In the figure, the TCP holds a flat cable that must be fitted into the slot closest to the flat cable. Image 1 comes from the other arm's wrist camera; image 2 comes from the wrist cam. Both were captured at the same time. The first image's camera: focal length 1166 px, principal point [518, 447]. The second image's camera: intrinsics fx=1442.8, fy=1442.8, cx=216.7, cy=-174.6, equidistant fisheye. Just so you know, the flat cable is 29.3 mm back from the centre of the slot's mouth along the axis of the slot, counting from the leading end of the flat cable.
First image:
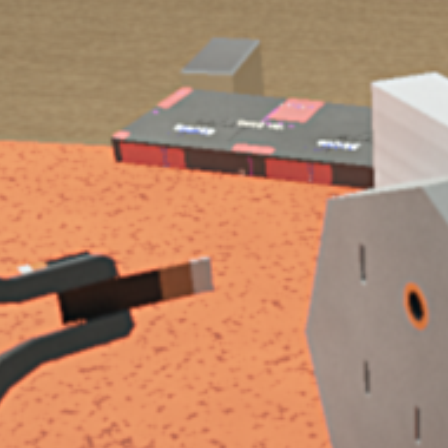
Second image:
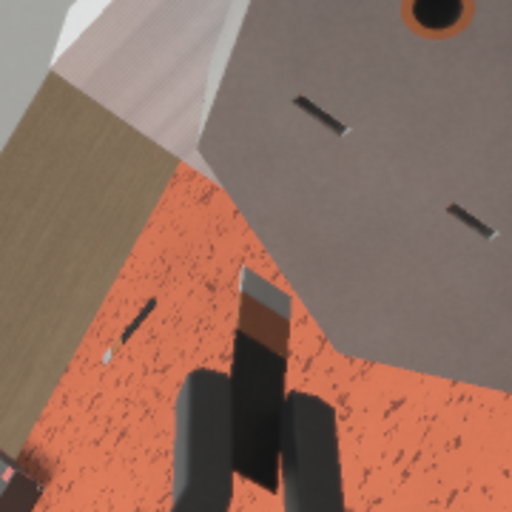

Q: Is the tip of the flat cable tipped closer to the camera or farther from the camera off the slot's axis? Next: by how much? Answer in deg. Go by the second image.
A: 0°
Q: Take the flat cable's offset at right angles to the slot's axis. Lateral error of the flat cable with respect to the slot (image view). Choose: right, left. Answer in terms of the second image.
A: Left
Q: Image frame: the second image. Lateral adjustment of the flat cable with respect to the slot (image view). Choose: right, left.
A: Right
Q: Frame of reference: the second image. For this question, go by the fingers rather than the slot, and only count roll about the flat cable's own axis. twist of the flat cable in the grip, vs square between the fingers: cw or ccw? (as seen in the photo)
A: cw
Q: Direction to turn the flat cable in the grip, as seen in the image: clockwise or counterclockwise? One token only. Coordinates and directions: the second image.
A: counterclockwise
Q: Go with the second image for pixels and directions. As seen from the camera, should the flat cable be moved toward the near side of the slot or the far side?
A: near
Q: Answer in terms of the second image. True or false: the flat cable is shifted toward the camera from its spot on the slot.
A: False
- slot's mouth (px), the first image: [362, 263]
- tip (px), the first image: [212, 273]
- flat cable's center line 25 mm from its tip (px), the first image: [79, 303]
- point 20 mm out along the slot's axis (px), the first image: [269, 285]
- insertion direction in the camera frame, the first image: [0.83, -0.29, 0.49]
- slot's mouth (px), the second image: [321, 115]
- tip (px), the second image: [267, 282]
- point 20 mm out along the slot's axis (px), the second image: [317, 217]
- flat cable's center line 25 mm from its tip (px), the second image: [251, 450]
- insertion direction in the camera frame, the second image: [0.09, -0.42, 0.91]
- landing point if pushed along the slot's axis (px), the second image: [280, 127]
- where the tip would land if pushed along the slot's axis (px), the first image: [350, 242]
